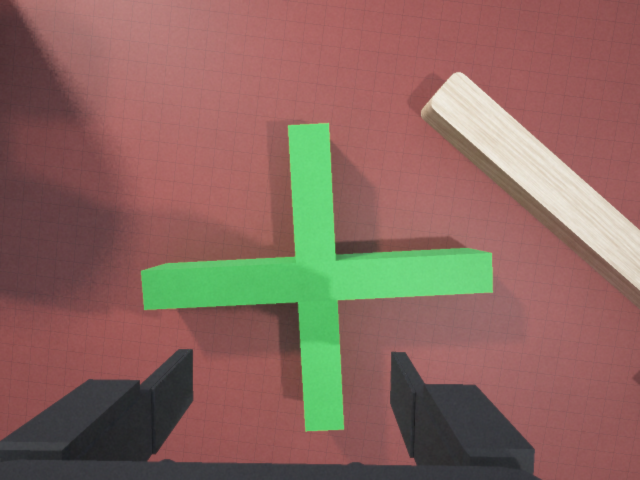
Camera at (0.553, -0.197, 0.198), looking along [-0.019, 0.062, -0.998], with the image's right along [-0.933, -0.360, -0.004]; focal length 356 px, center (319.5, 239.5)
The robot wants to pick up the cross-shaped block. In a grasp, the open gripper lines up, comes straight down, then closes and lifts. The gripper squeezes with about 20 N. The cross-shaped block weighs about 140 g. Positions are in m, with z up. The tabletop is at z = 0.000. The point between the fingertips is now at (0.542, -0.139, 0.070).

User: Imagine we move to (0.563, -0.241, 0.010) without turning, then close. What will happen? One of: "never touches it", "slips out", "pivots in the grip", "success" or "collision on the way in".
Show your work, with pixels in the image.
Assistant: Open fingertips: (263, 131) and (403, 133)
Their height above the table: 0.010 m
Way in: clear.
The fingers overlap it by 0.018 m from their tips.
Width at the pads: 0.019 m
Once gripped, the pads press on it head-on.
Weight: about 140 g
Center of mass: (317, 276), 0.072 m horizontally from the middle of where it's gripped
The pads can hold that.
Answer: success

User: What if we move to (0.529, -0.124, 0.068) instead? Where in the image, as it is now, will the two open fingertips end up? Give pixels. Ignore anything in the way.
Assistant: (213, 421) and (406, 423)

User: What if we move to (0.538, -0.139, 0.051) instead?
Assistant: (218, 358) and (391, 360)

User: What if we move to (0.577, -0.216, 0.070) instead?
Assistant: (175, 142) and (381, 145)

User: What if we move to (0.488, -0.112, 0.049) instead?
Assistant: (305, 453) and (472, 455)

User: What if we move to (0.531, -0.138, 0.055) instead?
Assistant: (231, 369) and (408, 371)

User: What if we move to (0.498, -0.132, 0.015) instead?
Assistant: (305, 369) and (443, 371)

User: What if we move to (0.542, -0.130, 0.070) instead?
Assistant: (185, 394) and (382, 397)

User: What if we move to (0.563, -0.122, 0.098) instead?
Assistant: (73, 442) and (321, 445)
